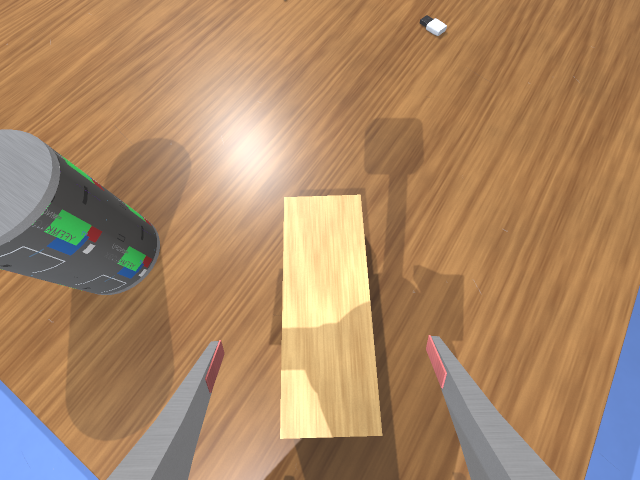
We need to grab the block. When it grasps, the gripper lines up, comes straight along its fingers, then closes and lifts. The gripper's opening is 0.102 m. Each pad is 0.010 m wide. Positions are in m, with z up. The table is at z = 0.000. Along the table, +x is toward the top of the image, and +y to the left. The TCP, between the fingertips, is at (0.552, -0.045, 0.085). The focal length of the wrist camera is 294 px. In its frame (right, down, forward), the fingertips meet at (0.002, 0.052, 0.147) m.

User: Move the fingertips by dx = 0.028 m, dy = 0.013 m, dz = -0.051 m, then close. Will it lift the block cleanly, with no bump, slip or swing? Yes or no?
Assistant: Yes

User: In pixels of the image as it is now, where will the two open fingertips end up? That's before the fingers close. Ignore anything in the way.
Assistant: (232, 305) and (378, 301)

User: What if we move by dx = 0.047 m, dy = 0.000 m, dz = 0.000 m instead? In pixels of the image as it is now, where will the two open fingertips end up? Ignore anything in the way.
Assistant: (233, 256) and (415, 252)

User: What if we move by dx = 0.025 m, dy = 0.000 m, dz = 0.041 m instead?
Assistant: (197, 278) and (452, 271)

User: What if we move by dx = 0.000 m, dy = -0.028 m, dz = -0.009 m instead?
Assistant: (280, 347) and (474, 342)

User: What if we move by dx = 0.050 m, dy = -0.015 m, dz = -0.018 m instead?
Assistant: (265, 261) and (430, 256)

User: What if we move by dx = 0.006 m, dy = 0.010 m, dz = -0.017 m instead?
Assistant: (215, 336) and (397, 332)

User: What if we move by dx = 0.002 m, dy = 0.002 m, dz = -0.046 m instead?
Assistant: (243, 345) and (401, 341)

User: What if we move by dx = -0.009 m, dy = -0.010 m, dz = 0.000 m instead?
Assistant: (241, 366) and (450, 361)

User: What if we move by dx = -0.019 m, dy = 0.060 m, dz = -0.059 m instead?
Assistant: (158, 378) and (310, 375)
